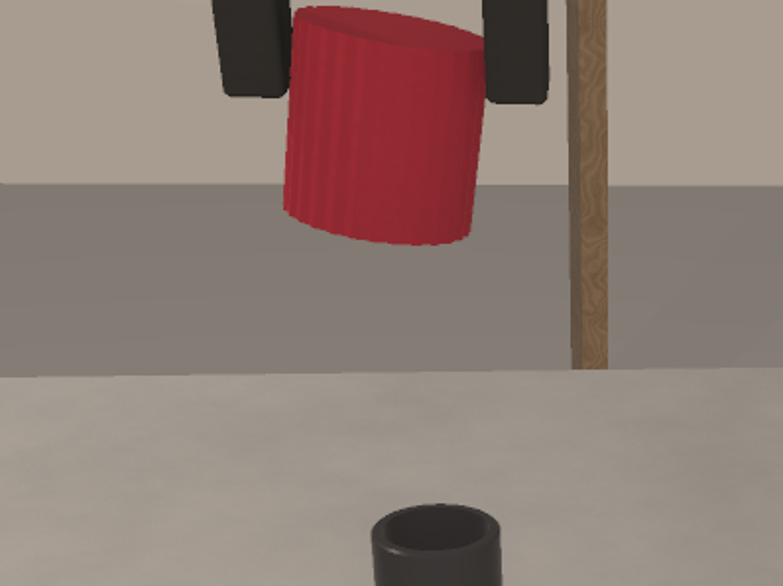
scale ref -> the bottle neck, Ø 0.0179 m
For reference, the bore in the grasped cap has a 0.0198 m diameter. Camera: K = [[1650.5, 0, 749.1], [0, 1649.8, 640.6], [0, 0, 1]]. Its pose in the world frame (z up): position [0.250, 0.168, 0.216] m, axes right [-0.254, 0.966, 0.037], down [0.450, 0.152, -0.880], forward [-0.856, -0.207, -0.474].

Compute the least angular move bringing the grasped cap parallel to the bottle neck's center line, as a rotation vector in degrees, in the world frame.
[8, 3, 0]

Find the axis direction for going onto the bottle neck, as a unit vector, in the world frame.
[0.00, 0.00, -1.00]

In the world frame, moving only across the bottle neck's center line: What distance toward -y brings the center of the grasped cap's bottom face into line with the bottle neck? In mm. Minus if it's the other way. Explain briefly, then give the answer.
Move to the right ≈ 5.0 mm, along [-0.44, 0.90, 0.00]
Move away from the viewer ≈ -0.6 mm, along [-0.90, -0.44, 0.00]
y: 5.0 × 0.9 + -0.6 × -0.44 = 4.8 mm
Final answer: -4.8

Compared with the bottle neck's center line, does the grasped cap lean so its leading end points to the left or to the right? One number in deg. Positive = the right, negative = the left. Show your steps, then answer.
Leading end at x=377, y=217
20 mm back along its center line: x=391, y=54
If it were straight, that would be at x=366, y=52
The difference has a component of 25.1 px to the right
At about 8.42 px/mm, that's 25.1 / 8.42 = 3.0 mm
Its upper end leans asin(3.0 / 20) = 9° that way, so its leading end points to the left
Final answer: -9

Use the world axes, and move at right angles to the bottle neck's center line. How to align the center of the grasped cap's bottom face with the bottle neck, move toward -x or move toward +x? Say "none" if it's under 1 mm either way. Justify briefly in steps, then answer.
Move to the right ≈ 5.0 mm, along [-0.44, 0.90, 0.00]
Move away from the viewer ≈ -0.6 mm, along [-0.90, -0.44, 0.00]
x: 5.0 × -0.44 + -0.6 × -0.9 = -1.7 mm
Final answer: -x
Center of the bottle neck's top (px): x=435, y=528
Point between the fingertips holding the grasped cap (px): x=390, y=88
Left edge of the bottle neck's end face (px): x=370, y=531
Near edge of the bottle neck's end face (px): x=438, y=555
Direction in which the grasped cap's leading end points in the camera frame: [-0.19, 0.87, 0.45]
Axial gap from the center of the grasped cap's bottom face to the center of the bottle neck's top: 43.3 mm
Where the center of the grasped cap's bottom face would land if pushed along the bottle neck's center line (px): x=399, y=528
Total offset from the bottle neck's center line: 5.0 mm
